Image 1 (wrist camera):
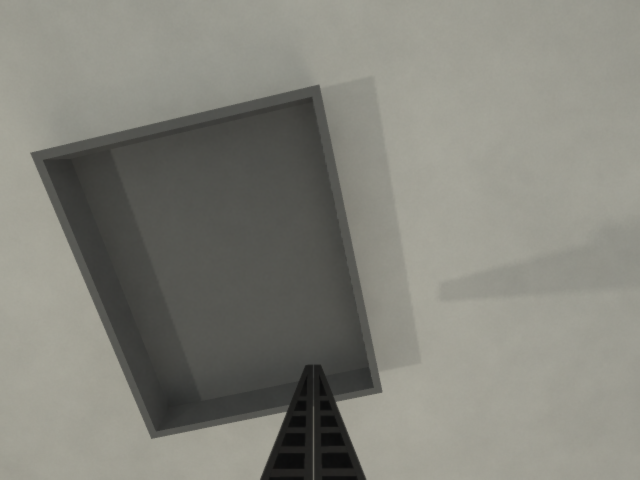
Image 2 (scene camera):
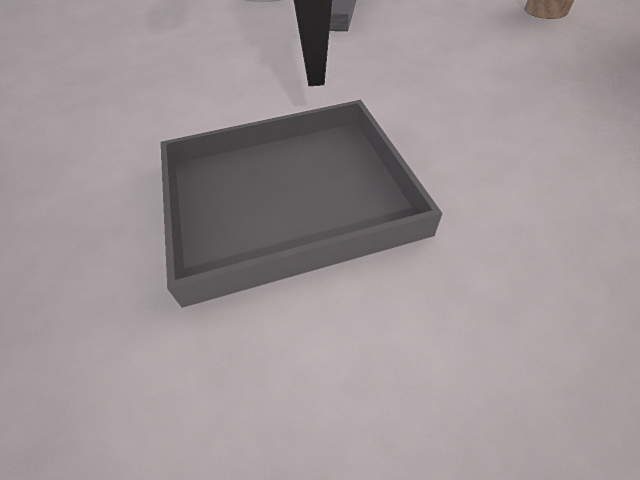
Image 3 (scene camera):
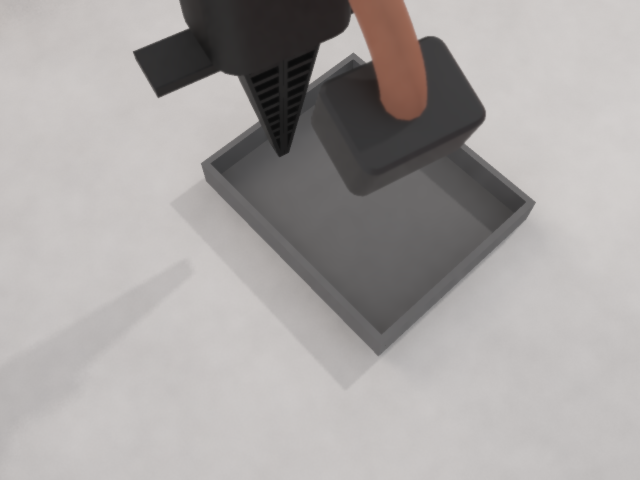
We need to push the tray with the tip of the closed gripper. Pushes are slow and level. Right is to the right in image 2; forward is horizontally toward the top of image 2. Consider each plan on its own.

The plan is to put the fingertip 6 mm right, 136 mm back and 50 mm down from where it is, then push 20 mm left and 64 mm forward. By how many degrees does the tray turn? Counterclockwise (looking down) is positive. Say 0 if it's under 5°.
0

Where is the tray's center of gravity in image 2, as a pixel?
[287, 190]

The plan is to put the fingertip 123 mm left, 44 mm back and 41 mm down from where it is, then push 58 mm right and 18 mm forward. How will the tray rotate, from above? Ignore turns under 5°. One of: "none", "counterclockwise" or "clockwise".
clockwise

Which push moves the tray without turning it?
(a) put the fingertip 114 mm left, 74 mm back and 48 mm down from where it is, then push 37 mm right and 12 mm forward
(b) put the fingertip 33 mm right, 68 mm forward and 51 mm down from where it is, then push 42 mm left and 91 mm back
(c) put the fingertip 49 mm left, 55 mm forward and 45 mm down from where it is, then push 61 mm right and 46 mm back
(a)

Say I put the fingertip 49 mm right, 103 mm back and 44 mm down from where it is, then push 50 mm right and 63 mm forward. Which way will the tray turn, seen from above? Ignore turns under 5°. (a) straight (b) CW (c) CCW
c

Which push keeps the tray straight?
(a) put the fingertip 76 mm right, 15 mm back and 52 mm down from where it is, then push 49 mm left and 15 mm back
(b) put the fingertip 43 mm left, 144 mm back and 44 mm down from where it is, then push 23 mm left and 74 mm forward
(a)

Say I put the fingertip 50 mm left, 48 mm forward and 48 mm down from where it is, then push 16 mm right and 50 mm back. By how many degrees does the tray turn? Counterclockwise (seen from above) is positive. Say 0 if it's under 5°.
0

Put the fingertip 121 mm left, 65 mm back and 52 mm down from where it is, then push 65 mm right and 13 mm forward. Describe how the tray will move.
It slides along with almost no turn.
